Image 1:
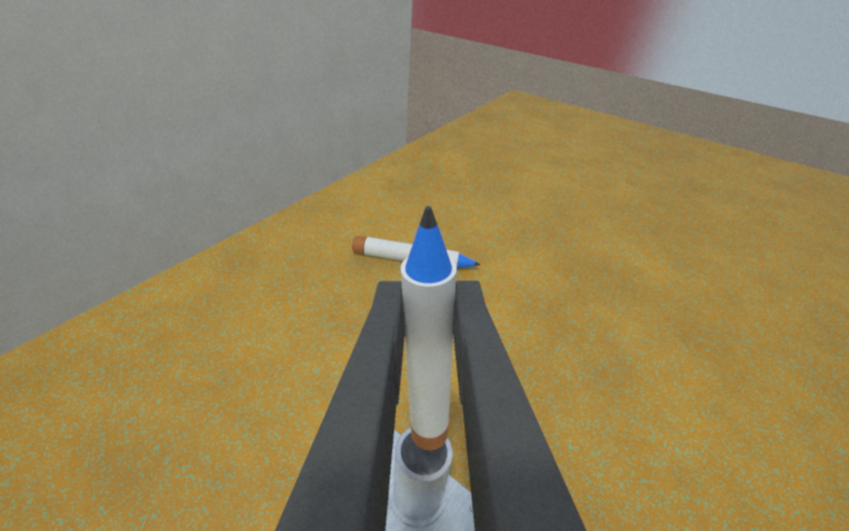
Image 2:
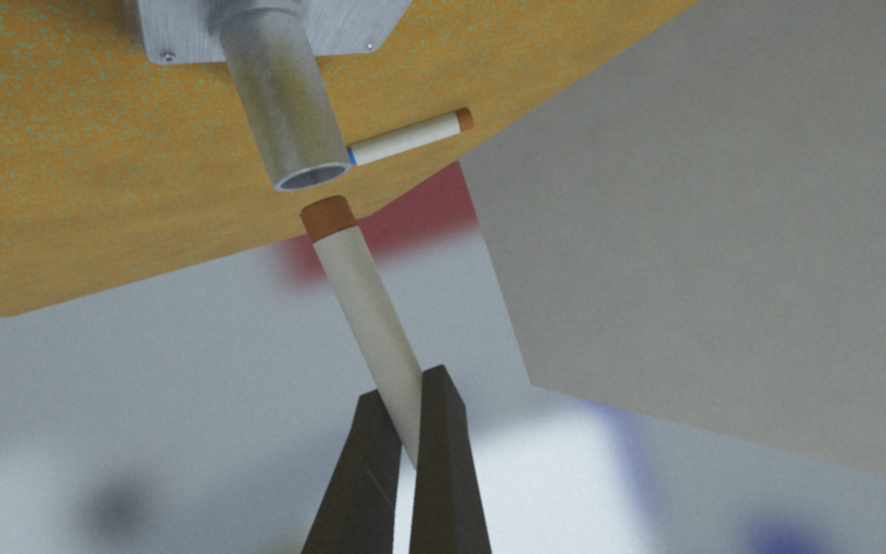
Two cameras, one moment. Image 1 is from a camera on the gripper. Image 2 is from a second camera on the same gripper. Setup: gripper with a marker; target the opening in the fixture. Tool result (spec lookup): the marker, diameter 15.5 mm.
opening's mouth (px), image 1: [424, 450]
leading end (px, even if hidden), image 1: [429, 433]
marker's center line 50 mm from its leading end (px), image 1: [429, 359]
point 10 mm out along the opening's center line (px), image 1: [425, 439]
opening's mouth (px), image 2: [313, 178]
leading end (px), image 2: [321, 203]
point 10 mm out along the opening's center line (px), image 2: [324, 209]
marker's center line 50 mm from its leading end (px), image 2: [384, 345]
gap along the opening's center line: 7.4 mm
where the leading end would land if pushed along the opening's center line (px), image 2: [313, 181]
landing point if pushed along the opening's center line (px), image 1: [428, 441]
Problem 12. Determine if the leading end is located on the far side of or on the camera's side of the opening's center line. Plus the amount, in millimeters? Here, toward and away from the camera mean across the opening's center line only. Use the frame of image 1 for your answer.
far side, 4.2 mm
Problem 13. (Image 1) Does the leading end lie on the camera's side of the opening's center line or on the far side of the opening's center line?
far side
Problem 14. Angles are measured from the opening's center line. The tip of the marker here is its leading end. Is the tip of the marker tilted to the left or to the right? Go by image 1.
The tip is tilted to the right.
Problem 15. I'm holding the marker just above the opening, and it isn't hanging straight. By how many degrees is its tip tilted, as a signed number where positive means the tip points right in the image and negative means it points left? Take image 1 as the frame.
5°
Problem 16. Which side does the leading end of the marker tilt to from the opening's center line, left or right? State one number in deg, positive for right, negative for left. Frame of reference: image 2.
-4
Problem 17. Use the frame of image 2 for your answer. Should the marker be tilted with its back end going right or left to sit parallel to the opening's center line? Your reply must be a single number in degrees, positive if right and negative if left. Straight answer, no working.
-4
